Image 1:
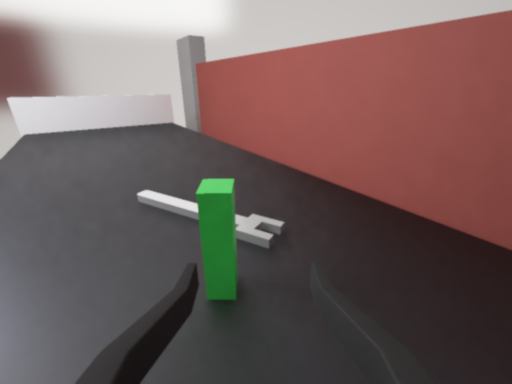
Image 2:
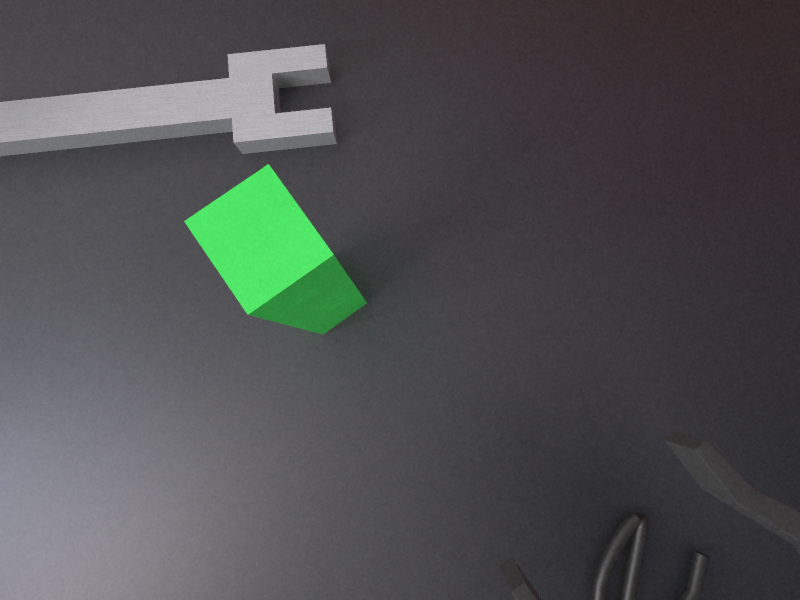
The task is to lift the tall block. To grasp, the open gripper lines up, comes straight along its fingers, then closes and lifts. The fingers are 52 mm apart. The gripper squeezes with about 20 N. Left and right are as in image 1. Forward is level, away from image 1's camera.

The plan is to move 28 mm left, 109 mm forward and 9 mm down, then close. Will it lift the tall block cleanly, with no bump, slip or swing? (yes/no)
yes

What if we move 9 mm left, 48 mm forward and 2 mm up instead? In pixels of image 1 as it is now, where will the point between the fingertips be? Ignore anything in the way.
[241, 218]

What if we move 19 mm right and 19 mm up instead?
[298, 239]

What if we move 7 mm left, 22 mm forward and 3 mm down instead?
[242, 250]

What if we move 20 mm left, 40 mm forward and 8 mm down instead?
[222, 239]

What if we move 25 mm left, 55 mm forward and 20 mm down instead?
[218, 241]

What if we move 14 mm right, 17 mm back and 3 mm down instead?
[290, 310]
